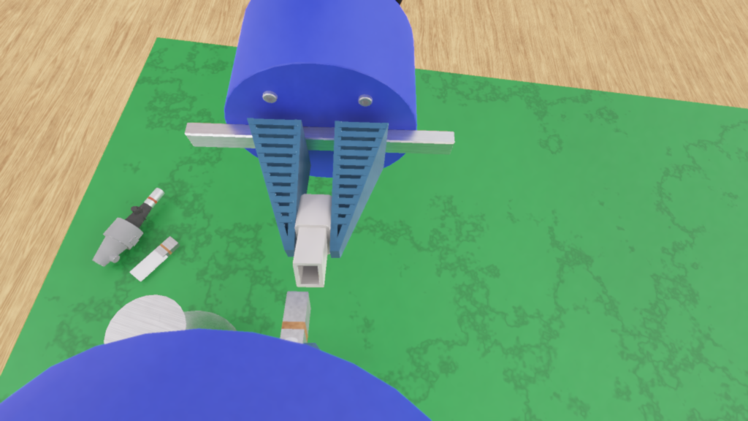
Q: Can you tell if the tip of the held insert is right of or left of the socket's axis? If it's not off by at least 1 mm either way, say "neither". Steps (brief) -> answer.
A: Tip at [299, 299], socket at [308, 275]
Gap along the axis ≈ 12.0 mm
Pushed straight in, it lands at [304, 266]
Its miss has a component of 5.6 px left
Scale that way ≈ 3.1 px/mm
Offset = 5.6 / 3.1 = 1.8 mm
Final answer: Left
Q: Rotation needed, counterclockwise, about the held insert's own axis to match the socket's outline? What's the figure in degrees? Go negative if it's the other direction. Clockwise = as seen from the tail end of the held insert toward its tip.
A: 1
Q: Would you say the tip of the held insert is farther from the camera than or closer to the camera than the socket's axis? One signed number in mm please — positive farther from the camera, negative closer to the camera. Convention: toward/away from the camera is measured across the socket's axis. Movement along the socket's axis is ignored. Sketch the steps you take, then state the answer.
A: Tip at [299, 299], socket at [308, 275]
Gap along the axis ≈ 12.0 mm
Pushed straight in, it lands at [304, 266]
Its miss has a component of 8.8 px closer to the camera
Scale that way ≈ 1.77 px/mm
Offset = 8.8 / 1.77 = 5.0 mm
Final answer: -5.0
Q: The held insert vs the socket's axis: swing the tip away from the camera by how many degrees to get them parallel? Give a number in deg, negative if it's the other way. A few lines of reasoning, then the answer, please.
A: If it were straight, the held insert would be seen about 59° from end-on
It's seen about 65° from end-on
Its tail end leans 65 - 59 = 6° farther from the camera, so its tip points closer to the camera
Final answer: 6
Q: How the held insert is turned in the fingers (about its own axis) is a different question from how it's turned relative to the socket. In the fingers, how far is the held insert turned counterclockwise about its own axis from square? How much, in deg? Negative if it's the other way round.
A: -3
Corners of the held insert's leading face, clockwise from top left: [287, 291], [308, 291], [310, 306], [291, 305]
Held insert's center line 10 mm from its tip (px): [295, 331]
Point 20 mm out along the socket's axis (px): [300, 332]
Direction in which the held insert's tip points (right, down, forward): [0.00, -0.78, 0.62]
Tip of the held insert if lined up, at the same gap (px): [304, 308]
